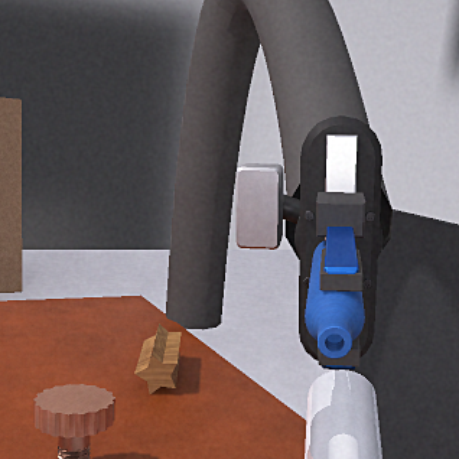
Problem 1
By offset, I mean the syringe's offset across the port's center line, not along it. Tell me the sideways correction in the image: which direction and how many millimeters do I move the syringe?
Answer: Left, 1.8 mm
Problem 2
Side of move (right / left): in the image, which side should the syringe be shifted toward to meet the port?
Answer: Left
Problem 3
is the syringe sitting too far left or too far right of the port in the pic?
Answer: too far right
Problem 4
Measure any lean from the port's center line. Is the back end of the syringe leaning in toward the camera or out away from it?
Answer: away
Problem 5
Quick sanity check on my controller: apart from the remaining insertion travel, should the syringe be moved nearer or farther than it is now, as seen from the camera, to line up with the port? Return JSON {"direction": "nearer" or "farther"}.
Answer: {"direction": "farther"}
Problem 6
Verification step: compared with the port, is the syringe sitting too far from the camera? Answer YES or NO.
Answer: NO
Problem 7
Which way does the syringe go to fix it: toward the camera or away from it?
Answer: Away from the camera, 1.2 mm.
